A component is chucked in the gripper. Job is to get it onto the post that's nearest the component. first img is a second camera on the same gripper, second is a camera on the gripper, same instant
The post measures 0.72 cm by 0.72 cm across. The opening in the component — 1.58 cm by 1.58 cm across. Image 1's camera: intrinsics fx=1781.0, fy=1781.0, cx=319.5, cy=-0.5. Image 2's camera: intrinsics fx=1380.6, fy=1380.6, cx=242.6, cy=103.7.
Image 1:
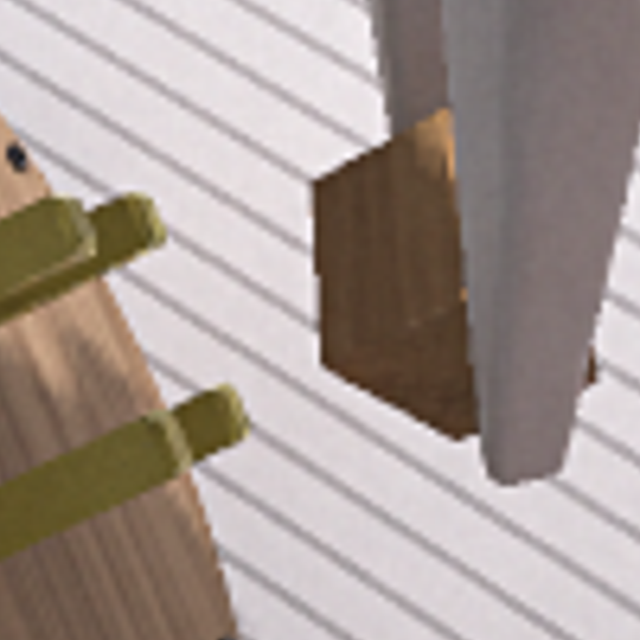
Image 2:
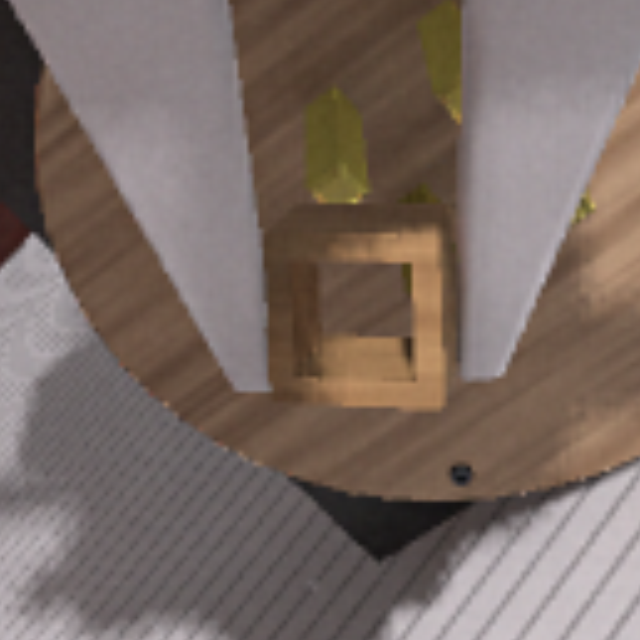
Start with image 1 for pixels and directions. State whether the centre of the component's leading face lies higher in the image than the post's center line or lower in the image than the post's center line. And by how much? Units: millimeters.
higher, 2.8 mm

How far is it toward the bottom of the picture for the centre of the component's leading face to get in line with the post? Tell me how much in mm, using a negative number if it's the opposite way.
2.8

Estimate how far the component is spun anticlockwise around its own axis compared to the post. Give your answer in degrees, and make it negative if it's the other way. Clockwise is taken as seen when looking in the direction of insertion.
-36

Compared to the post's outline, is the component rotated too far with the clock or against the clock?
with

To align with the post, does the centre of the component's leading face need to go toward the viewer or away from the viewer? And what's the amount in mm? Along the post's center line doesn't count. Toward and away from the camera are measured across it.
toward, 3.5 mm

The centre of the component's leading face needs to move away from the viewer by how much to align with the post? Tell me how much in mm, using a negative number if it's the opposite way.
-3.5

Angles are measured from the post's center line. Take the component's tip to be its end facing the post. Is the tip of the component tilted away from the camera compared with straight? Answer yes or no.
yes

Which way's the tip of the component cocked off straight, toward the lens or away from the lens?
Away
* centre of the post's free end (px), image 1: (176, 438)
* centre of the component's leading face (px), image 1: (383, 311)
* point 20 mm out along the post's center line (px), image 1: (344, 359)
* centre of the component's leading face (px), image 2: (374, 282)
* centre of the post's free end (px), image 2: (337, 193)
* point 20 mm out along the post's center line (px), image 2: (342, 258)
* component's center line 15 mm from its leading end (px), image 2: (356, 314)
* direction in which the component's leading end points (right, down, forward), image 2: [0.25, -0.15, 0.96]
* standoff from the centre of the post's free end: 25.2 mm
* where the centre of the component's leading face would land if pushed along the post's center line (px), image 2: (365, 198)
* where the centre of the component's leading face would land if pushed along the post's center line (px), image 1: (175, 410)
